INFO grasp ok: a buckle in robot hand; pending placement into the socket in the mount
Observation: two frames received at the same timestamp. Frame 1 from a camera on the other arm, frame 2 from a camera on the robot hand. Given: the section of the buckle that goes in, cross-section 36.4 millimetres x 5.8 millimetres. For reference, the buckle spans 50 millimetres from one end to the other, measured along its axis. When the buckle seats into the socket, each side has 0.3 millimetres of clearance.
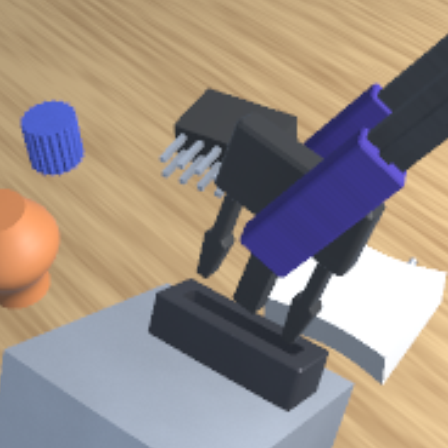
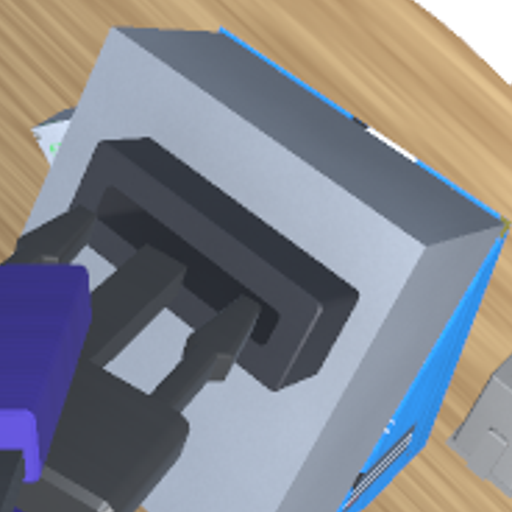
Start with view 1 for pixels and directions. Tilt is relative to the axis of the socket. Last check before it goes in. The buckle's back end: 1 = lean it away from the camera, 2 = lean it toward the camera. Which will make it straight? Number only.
1
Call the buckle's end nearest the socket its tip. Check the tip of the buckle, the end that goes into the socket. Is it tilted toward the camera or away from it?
Away from it
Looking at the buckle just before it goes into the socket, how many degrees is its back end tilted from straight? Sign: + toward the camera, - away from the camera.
+18°
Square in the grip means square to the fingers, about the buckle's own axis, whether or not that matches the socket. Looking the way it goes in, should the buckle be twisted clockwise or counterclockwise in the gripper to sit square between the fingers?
It should be twisted counterclockwise in the gripper.
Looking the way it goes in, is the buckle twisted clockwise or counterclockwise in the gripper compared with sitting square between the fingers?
It's twisted clockwise in the gripper.
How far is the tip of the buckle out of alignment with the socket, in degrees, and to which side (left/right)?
6 degrees, left
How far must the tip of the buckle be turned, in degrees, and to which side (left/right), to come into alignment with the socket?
6 degrees, right
